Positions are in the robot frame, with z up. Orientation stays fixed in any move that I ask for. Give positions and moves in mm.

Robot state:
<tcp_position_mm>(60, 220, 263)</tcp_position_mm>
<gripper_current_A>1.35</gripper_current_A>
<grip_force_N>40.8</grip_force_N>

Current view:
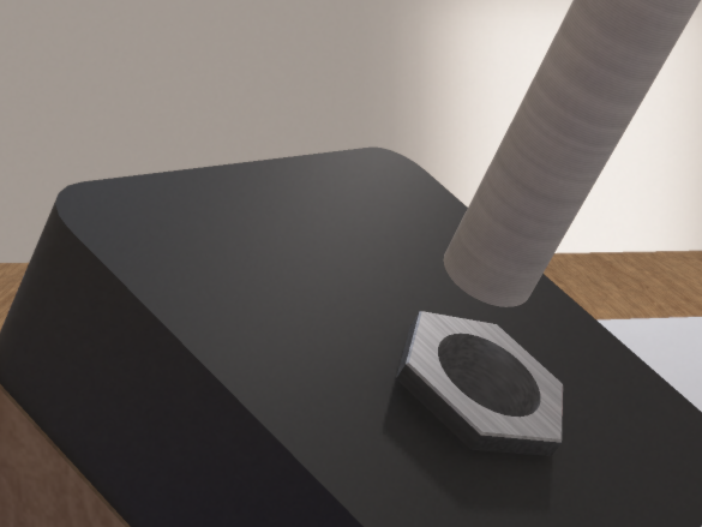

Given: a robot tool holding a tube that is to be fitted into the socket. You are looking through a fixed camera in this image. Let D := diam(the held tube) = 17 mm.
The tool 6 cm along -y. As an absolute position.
(60, 160, 263)

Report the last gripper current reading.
1.35 A
